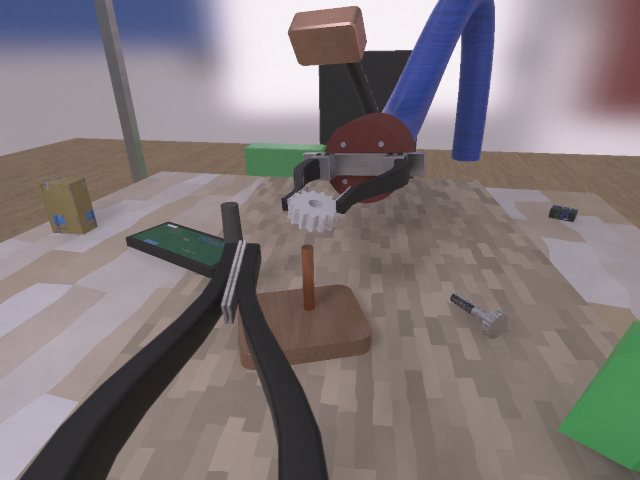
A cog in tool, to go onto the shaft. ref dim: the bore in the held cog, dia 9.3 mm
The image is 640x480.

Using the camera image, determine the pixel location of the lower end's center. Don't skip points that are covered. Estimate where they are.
x=313, y=217

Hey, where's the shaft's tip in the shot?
x=307, y=247

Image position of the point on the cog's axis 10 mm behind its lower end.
x=315, y=204

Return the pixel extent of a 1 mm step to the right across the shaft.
1.5

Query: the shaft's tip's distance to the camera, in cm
27.1 cm

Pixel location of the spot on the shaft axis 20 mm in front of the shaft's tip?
x=306, y=219

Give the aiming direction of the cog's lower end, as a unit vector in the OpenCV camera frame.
[-0.17, 0.79, 0.59]

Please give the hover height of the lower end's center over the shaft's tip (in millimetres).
21.7 mm

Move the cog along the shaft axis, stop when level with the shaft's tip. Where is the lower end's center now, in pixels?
x=313, y=248

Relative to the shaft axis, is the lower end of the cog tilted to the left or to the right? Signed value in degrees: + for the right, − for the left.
-10

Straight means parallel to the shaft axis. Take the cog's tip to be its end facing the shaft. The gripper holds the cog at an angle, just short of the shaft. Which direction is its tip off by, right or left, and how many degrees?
Left, 10 degrees

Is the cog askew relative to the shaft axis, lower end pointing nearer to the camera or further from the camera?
further
